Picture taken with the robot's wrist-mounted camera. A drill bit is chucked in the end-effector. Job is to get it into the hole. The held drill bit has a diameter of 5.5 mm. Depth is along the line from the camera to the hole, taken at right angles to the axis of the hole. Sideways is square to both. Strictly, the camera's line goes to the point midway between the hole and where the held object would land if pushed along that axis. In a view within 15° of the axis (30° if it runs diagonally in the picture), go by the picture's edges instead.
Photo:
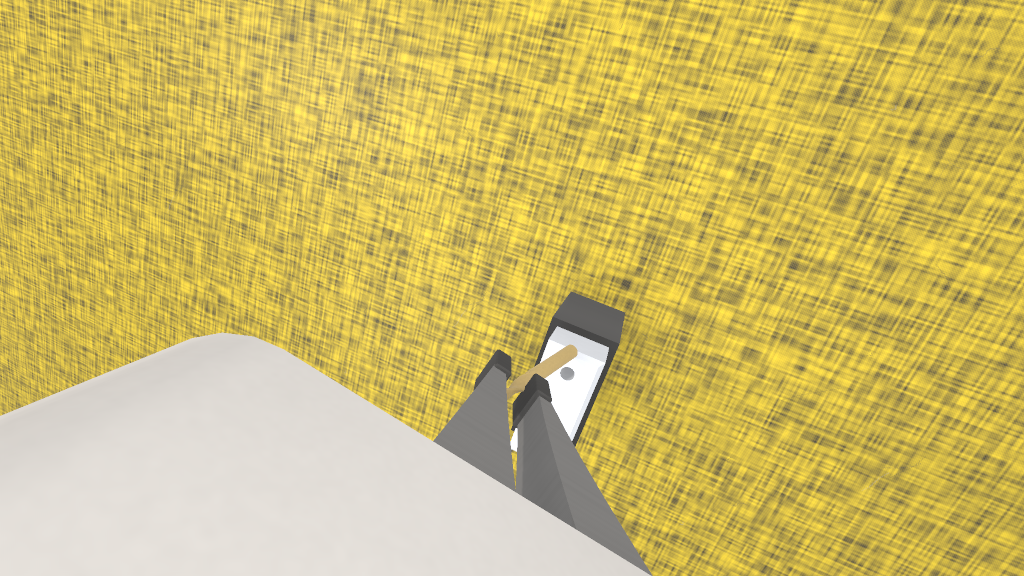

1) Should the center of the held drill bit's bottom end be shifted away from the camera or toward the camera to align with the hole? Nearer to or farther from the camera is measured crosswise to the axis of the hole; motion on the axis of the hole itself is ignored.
away
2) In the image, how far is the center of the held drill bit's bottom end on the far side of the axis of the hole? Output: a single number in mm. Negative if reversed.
-10.5
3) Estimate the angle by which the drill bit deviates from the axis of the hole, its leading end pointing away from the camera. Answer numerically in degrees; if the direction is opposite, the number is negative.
-11
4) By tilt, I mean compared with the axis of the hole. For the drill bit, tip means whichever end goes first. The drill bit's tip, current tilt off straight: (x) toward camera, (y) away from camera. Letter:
x
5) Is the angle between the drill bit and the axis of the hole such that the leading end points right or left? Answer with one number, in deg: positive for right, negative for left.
19
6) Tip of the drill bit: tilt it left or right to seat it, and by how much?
Left by 19°
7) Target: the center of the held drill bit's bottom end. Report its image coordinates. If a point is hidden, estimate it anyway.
(572, 350)
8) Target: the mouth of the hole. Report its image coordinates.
(567, 373)
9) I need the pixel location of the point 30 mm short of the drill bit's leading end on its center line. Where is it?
(527, 380)
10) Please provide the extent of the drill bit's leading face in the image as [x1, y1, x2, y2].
[567, 345, 577, 355]
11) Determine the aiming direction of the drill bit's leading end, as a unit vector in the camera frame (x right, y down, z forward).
[0.62, -0.24, 0.75]
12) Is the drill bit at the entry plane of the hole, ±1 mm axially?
yes
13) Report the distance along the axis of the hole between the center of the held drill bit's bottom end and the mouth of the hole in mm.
1.0 mm
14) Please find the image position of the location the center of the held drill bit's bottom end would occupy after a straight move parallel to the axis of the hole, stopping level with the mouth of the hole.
(572, 349)
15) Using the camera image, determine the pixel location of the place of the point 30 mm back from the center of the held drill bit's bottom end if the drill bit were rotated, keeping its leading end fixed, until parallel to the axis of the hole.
(557, 382)
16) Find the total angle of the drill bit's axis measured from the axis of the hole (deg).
22°
